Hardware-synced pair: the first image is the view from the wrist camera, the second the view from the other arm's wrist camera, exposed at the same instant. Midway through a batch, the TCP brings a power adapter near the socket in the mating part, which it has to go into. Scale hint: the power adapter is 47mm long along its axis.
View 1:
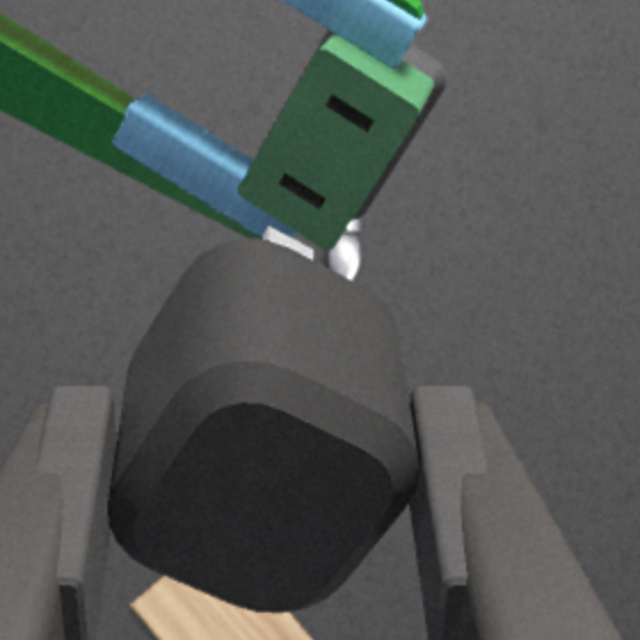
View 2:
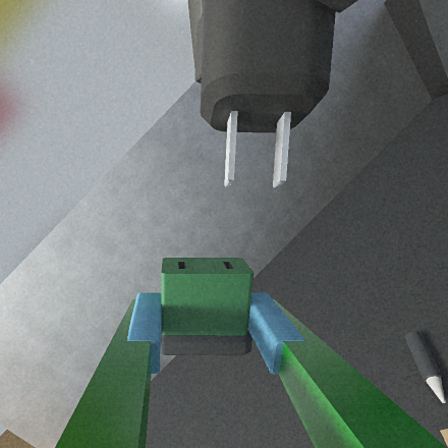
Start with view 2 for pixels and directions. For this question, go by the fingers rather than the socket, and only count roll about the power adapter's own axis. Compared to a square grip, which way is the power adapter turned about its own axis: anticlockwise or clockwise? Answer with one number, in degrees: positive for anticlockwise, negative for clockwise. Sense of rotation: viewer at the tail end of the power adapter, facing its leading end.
-30.2
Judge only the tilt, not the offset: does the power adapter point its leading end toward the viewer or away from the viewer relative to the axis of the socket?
toward
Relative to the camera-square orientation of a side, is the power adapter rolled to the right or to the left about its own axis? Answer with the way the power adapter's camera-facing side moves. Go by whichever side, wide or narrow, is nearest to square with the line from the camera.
right
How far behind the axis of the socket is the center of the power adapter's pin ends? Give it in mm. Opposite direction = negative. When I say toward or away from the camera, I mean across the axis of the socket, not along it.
4
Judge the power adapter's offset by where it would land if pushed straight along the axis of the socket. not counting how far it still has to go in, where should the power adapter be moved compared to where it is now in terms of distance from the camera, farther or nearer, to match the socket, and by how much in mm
nearer, 4 mm
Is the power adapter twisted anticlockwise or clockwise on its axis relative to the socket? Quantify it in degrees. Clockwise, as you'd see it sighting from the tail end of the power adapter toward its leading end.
1.7 degrees clockwise
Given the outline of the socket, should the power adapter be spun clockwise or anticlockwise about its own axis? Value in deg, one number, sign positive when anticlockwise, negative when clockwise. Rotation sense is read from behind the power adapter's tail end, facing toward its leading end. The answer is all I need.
1.7
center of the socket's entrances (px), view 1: x=325, y=152
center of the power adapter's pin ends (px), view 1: x=261, y=280
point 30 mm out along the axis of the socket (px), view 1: x=277, y=218
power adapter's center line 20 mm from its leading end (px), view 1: x=261, y=366
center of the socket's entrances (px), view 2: x=205, y=265
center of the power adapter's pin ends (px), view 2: x=253, y=184
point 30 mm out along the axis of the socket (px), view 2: x=210, y=143
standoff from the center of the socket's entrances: 21 mm
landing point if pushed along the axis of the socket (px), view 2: x=246, y=263
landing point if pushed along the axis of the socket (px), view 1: x=295, y=230
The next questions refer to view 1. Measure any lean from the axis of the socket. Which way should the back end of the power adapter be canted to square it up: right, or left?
It should be canted left.
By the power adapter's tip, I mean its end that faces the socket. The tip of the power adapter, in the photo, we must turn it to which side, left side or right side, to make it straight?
right
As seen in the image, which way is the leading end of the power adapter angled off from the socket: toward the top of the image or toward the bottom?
top
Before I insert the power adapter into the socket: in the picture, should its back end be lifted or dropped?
Lifted
